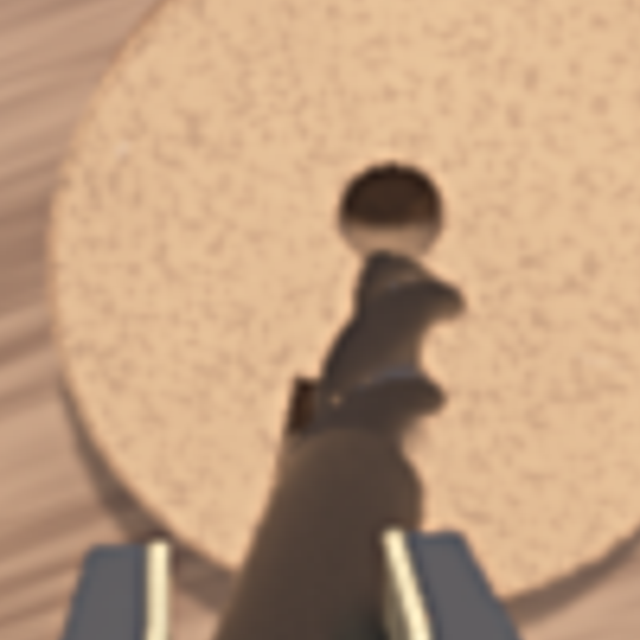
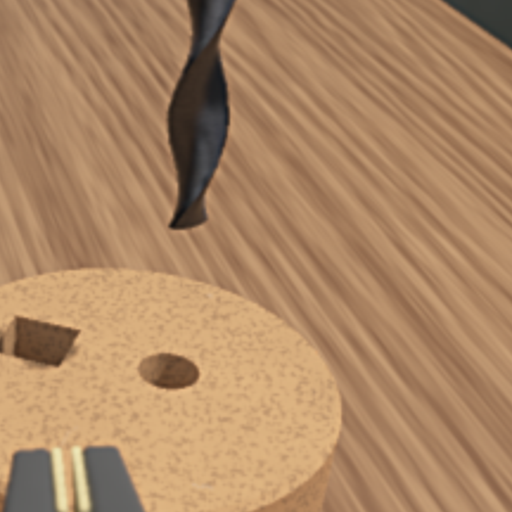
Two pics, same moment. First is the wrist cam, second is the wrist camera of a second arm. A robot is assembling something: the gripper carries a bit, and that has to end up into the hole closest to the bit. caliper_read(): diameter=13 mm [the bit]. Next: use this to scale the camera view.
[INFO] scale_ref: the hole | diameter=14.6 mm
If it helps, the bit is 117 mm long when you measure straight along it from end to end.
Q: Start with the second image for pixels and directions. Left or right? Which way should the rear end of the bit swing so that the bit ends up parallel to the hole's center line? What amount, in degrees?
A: 2° right
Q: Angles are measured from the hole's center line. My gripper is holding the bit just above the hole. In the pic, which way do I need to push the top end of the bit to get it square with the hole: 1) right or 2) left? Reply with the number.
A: 1
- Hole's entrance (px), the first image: (391,215)
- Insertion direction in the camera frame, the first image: [-0.04, -0.29, 0.96]
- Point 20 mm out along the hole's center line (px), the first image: (401,249)
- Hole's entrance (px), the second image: (168,371)
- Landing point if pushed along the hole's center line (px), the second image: (169,371)
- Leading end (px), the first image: (413,286)
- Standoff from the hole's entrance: 39.3 mm
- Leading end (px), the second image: (188,222)
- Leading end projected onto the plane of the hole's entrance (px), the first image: (391,213)
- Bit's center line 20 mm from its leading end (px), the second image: (197,130)
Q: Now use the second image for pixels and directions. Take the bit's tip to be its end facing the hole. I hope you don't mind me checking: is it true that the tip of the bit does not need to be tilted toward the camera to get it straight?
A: Yes
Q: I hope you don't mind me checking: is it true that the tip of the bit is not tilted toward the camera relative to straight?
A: No
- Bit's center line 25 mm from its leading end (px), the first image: (393,353)
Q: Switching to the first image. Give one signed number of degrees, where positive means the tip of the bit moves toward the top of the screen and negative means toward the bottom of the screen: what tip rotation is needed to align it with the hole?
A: -2
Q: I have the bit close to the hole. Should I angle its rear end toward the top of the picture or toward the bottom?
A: Top
